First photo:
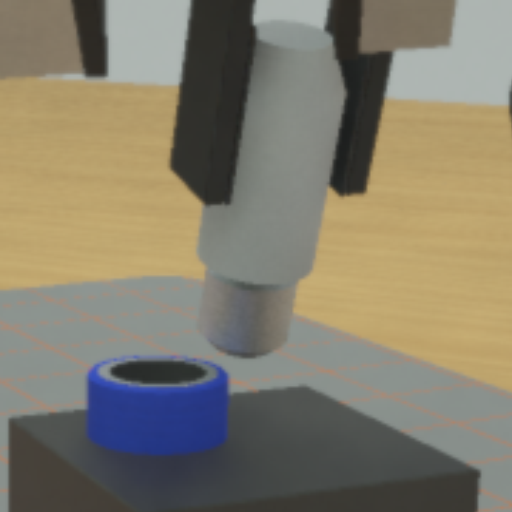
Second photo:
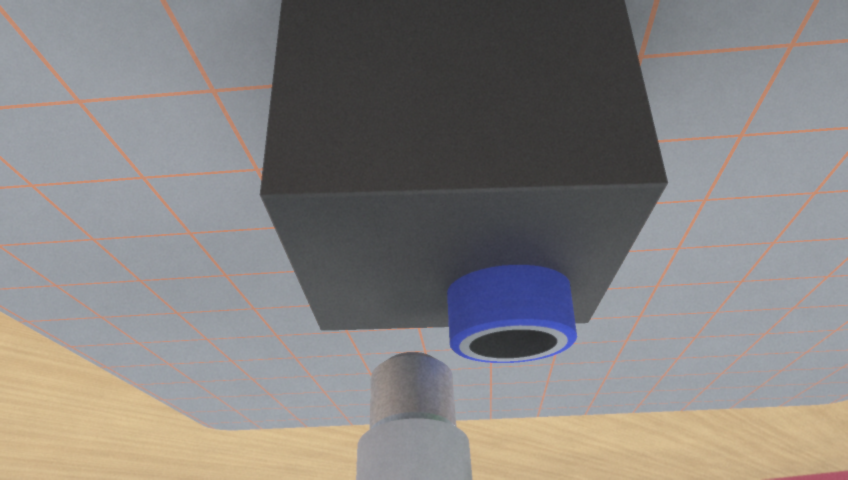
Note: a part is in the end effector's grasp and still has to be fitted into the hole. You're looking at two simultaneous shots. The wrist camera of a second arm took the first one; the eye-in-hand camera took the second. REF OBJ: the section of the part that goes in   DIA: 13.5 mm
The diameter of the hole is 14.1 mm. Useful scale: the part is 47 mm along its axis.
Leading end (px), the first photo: (240, 342)
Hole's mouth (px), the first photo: (158, 372)
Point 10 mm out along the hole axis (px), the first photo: (159, 303)
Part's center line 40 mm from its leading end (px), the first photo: (283, 85)
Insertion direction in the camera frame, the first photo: [-0.01, 0.95, 0.33]
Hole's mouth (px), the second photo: (513, 344)
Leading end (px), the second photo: (411, 368)
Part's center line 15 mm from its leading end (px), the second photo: (413, 452)
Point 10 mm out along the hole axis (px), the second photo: (518, 407)
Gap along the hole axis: 1 mm
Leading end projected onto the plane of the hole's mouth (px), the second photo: (411, 359)
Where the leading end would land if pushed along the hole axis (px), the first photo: (240, 351)
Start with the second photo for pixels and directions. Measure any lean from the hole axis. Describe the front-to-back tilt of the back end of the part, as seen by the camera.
Leaning toward the camera
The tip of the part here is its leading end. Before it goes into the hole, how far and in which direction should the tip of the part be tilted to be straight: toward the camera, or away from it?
16° toward the camera
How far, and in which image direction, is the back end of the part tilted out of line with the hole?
2° to the right
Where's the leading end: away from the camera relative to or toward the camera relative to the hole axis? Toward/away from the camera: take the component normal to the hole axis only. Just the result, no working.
Away
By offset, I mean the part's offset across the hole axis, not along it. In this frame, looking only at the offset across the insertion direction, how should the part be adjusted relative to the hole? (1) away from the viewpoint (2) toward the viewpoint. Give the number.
2
